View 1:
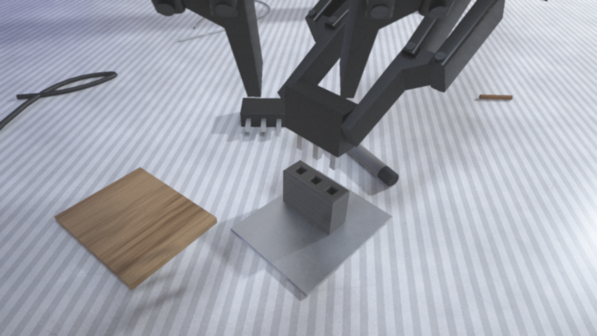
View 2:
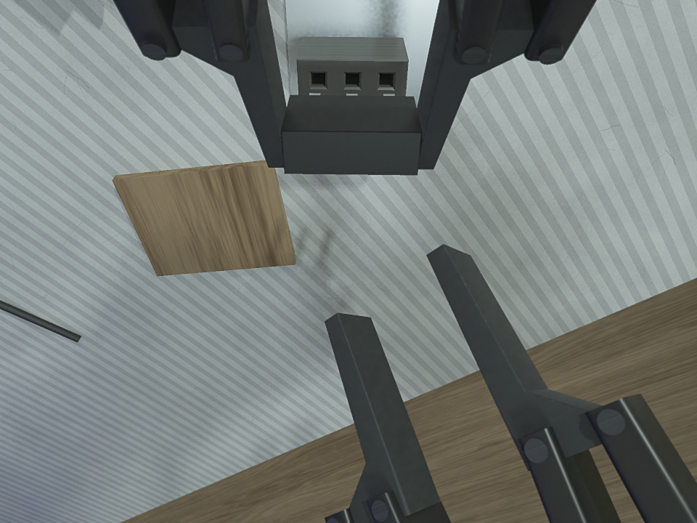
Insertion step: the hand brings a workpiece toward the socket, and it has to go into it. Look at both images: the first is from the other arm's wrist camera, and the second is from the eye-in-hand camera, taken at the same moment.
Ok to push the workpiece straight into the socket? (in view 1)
Yes. It's lined up and straight, so slide it straight in.
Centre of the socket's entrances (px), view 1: [315, 179]
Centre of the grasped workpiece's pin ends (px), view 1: [317, 157]
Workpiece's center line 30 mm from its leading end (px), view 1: [320, 109]
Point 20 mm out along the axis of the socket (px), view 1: [317, 152]
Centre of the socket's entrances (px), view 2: [352, 80]
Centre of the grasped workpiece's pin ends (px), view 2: [351, 98]
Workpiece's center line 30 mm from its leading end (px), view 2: [351, 140]
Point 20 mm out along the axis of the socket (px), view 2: [352, 103]
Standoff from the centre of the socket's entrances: 16.3 mm
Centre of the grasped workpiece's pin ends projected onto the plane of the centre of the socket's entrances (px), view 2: [352, 80]
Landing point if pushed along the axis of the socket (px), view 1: [315, 179]
